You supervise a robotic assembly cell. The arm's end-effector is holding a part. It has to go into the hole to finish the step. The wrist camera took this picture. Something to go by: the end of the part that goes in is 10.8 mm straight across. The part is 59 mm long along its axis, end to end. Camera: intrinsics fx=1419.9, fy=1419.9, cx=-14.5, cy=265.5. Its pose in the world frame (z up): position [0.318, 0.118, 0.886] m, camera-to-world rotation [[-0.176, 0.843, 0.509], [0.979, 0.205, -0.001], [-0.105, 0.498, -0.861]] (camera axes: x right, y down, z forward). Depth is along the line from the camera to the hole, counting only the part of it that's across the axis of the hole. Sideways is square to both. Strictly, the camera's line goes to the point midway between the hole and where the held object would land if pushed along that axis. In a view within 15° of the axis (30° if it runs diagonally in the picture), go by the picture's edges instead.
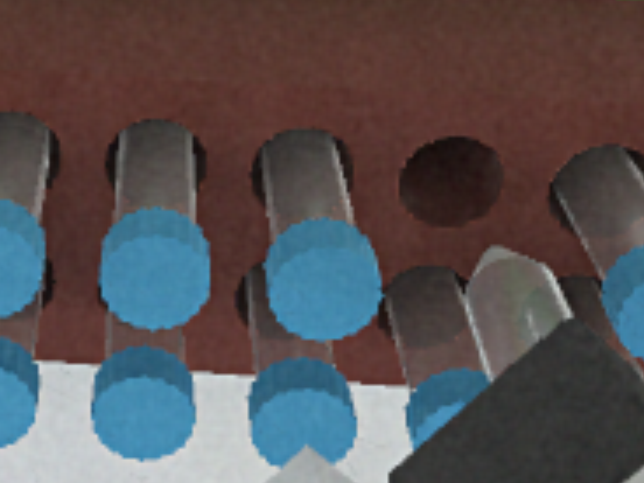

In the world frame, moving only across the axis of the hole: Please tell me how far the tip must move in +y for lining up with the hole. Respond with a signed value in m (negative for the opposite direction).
-0.0012
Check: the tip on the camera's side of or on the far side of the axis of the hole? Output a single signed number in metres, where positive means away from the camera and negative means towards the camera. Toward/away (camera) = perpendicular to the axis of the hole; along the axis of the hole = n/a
-0.0003
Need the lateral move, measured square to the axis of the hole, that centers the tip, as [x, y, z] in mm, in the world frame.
[1.3, -1.2, 0.0]
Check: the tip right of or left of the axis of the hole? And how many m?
0.0017 m right
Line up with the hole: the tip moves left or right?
Left
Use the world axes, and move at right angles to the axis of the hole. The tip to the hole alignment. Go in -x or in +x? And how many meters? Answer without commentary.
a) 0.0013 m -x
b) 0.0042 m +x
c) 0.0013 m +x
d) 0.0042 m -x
c
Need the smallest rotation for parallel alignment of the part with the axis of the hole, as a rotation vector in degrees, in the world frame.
[0, -1, 0]
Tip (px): (494, 255)
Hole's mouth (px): (451, 183)
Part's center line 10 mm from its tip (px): (511, 297)
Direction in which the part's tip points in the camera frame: [0.11, -0.51, 0.85]
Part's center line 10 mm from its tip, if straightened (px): (511, 296)
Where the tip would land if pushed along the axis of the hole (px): (462, 177)
